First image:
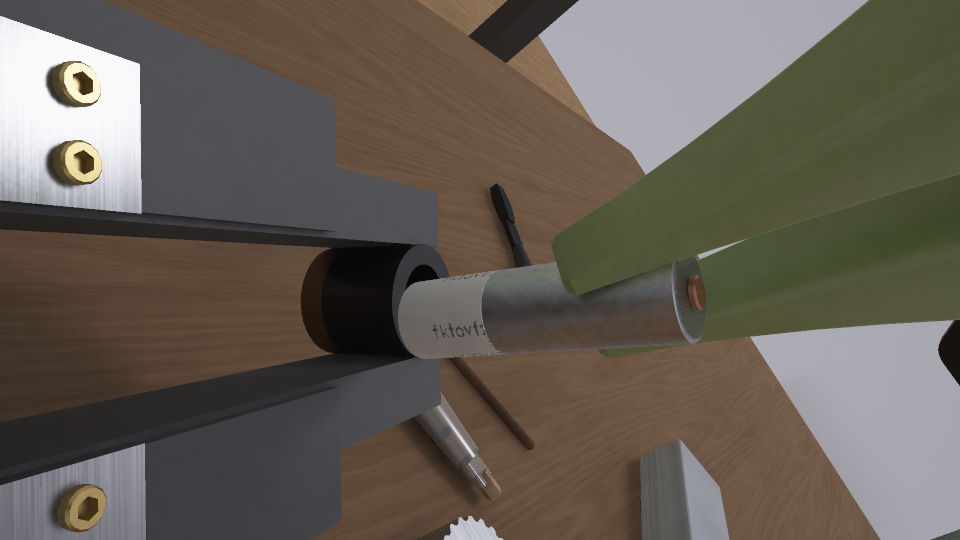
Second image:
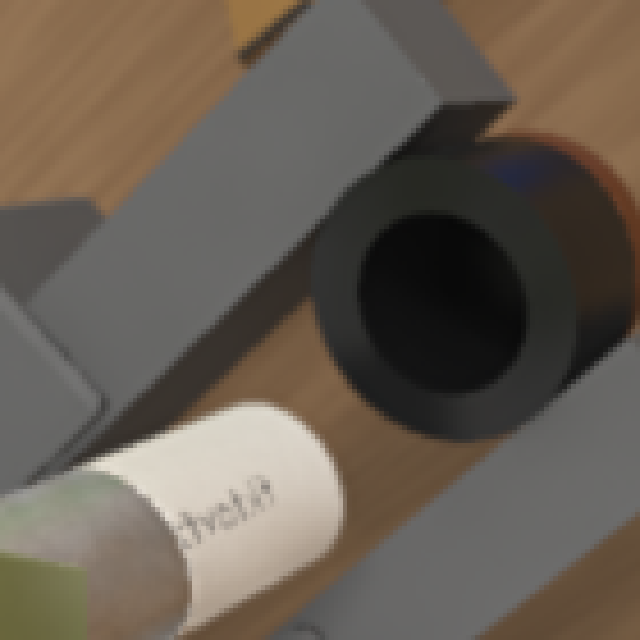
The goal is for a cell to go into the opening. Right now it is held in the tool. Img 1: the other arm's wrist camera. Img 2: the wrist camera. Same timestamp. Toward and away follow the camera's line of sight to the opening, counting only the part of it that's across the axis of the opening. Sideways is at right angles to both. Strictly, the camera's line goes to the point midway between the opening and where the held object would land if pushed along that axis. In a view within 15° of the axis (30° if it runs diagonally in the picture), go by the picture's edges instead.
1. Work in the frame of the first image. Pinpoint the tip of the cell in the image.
[422, 320]
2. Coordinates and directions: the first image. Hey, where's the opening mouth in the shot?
[424, 300]
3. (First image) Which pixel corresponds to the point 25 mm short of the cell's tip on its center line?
[539, 308]
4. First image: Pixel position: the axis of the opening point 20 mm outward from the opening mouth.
[508, 300]
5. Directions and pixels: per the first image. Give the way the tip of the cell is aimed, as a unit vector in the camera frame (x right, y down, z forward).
[-0.82, 0.12, 0.57]
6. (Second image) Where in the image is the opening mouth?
[441, 305]
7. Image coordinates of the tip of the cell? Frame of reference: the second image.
[275, 484]
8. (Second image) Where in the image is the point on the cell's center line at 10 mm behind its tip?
[193, 522]
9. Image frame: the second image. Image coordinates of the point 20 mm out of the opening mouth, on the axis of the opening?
[333, 360]
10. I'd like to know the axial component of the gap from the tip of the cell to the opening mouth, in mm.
10.6 mm
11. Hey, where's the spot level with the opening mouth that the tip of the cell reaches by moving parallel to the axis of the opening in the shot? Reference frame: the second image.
[333, 447]
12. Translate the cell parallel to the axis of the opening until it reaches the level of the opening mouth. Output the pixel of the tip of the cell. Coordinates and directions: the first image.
[375, 319]
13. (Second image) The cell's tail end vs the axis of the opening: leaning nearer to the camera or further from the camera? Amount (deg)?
Further, 9°
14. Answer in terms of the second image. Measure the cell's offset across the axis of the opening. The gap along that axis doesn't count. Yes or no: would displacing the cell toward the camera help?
Yes
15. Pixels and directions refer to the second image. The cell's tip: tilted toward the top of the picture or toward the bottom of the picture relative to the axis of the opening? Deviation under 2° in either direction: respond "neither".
Down
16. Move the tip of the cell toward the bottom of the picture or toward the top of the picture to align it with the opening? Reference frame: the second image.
Up
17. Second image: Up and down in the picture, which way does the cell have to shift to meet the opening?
Up
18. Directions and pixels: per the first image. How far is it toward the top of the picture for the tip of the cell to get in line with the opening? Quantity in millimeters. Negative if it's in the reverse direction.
3.9
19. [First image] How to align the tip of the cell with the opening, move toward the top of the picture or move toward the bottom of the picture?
Up
